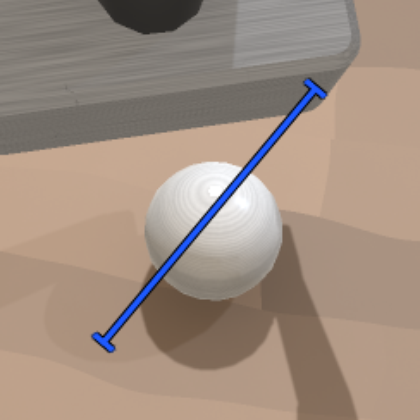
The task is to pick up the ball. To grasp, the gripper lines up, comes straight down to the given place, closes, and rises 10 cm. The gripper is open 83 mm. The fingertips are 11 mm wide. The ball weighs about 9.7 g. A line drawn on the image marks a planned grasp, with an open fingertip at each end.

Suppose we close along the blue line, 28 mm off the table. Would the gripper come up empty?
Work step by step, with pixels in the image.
Open fingertips: [103, 342] and [315, 88]
Way in: clear.
The fingers overlap it by 3 mm from their tips.
They meet a corner or a slope.
That's too steep for friction to hold.
Answer: Yes
